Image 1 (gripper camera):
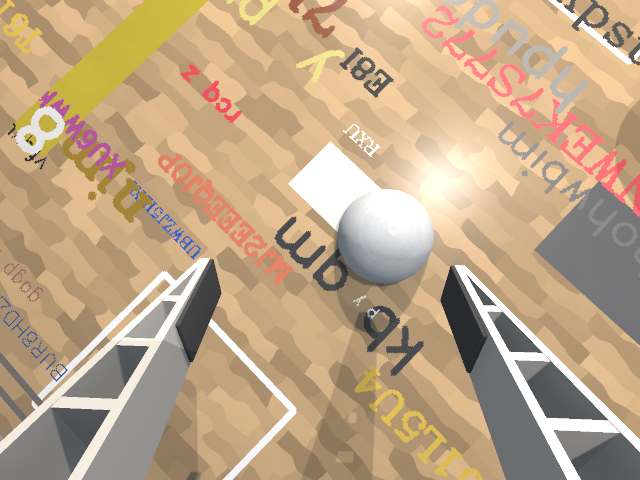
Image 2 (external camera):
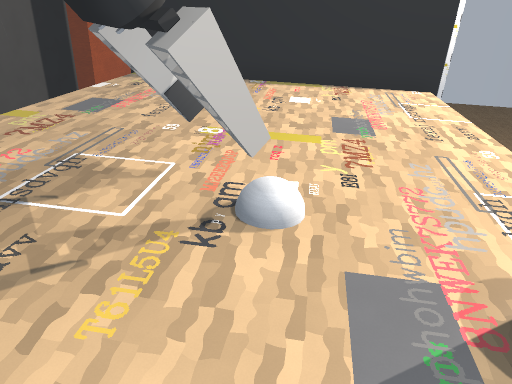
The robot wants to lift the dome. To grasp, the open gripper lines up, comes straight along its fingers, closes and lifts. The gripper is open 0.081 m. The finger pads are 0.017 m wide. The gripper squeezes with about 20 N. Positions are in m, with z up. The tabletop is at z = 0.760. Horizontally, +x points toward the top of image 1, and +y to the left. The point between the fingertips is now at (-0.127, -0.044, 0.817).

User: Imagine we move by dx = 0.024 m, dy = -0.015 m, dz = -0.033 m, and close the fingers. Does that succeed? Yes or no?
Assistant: No

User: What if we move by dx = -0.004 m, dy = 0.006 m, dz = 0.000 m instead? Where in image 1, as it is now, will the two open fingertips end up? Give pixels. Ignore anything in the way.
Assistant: (200, 288) and (427, 295)

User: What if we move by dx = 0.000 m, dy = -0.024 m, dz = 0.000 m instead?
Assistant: (283, 276) and (513, 283)

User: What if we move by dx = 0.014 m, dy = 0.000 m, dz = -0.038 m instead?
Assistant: (246, 245) and (415, 249)

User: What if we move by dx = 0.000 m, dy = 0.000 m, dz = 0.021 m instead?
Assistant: (192, 278) and (471, 286)

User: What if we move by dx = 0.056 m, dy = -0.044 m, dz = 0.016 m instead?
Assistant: (340, 104) and (598, 107)

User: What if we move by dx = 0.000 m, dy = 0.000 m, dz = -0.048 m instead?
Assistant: (250, 274) and (410, 279)
